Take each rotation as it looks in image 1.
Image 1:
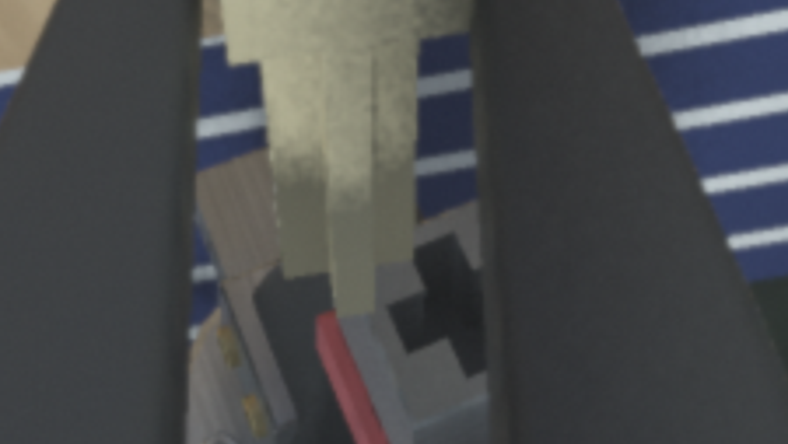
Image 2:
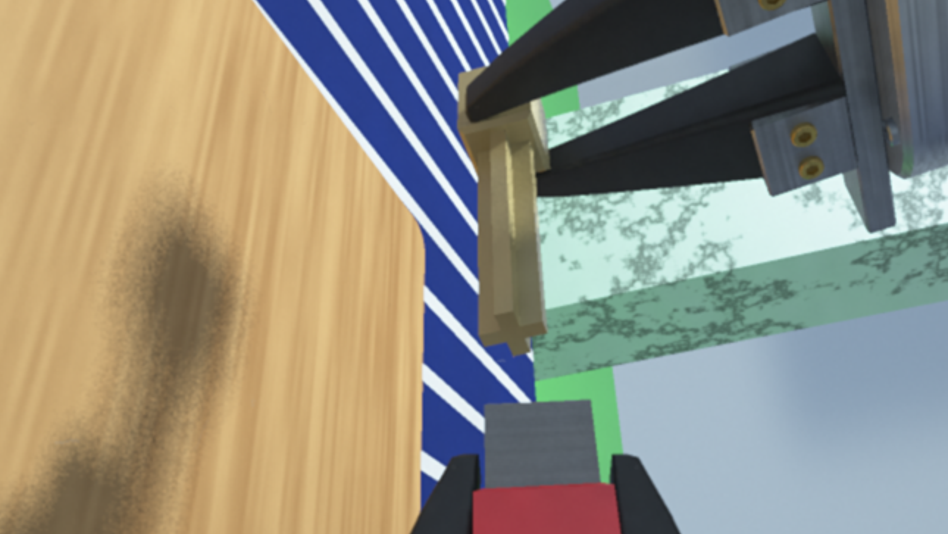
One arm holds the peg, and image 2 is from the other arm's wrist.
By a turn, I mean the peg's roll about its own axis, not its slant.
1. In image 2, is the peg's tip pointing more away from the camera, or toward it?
Toward

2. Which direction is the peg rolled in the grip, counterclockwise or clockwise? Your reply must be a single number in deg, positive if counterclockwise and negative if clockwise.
7.8
